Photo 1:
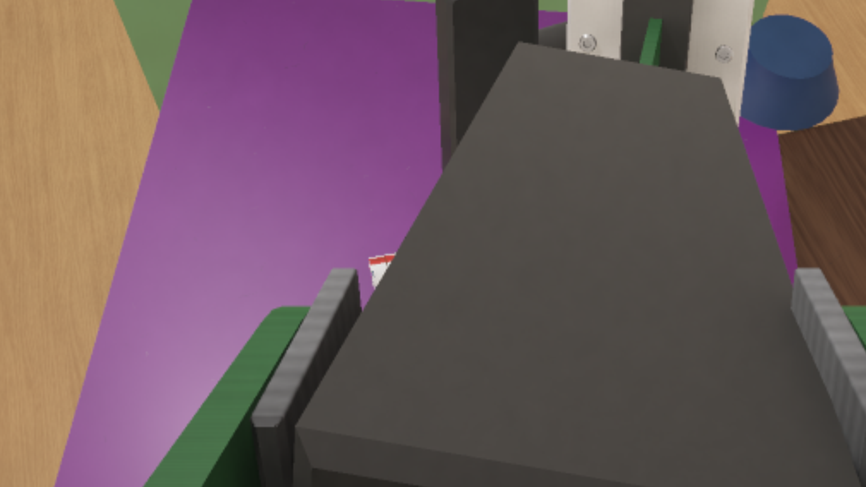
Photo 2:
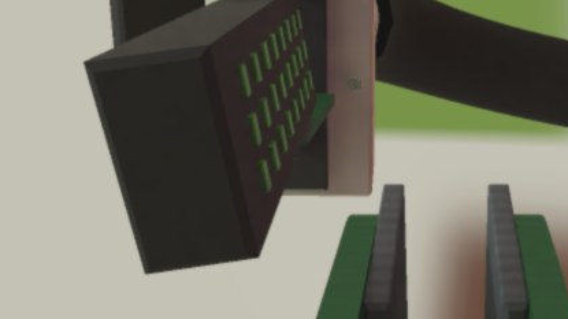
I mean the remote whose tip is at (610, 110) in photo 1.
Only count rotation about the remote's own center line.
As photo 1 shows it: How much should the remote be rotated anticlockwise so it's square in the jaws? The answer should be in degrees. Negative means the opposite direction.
9.4

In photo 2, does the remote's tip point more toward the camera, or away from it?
Toward

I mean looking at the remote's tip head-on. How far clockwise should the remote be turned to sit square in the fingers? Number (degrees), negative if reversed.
9.4

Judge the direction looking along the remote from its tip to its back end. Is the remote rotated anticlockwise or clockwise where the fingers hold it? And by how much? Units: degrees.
Anticlockwise, 9.4°

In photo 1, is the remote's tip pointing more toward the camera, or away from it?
Away

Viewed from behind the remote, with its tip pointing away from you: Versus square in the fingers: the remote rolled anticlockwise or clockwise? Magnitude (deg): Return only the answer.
Clockwise, 9.4°
